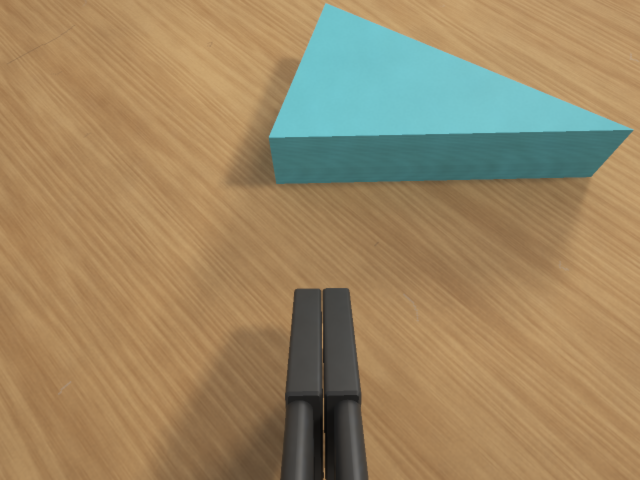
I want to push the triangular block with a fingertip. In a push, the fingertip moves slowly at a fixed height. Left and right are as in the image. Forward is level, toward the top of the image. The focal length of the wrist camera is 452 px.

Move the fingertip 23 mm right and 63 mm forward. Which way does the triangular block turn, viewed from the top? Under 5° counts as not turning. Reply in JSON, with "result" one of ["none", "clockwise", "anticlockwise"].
{"result": "none"}
